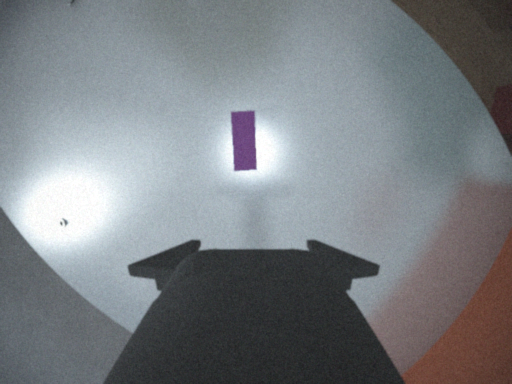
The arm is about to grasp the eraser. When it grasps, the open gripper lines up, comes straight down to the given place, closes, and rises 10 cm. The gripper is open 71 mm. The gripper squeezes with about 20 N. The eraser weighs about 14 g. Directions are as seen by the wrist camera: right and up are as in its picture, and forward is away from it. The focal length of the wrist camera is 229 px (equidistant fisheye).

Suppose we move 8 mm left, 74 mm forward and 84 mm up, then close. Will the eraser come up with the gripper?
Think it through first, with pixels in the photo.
Open fingertips: (210, 142) and (281, 142)
Their height above the table: 7 mm
Way in: clear.
The fingers overlap it by 6 mm from their tips.
Width at the pads: 23 mm
Once gripped, the pads press on it head-on.
Weight: about 14 g
Center of mass: (244, 141), 1 mm horizontally from the middle of where it's gripped
The pads can hold that.
Answer: Yes.
